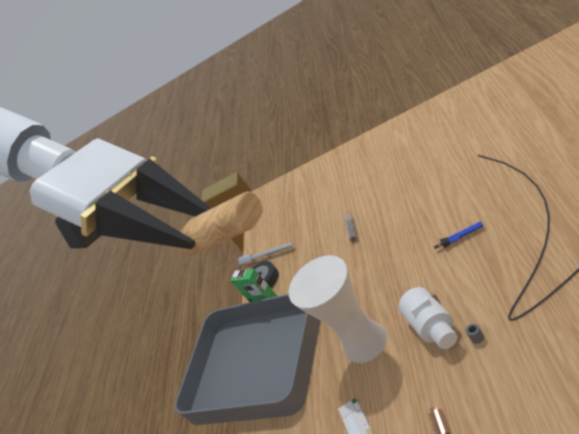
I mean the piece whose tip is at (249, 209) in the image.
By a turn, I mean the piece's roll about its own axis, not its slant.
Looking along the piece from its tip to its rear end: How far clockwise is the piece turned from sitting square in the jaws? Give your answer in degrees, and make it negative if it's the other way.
-4
